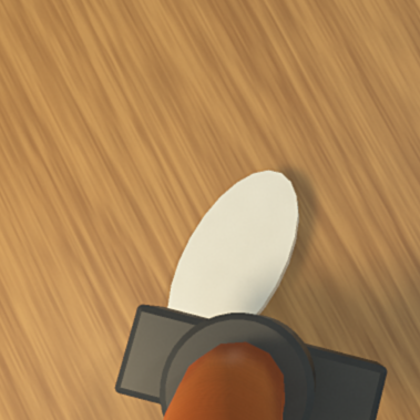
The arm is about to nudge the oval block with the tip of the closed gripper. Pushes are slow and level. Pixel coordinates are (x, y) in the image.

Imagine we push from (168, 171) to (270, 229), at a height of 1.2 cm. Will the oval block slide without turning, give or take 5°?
No.
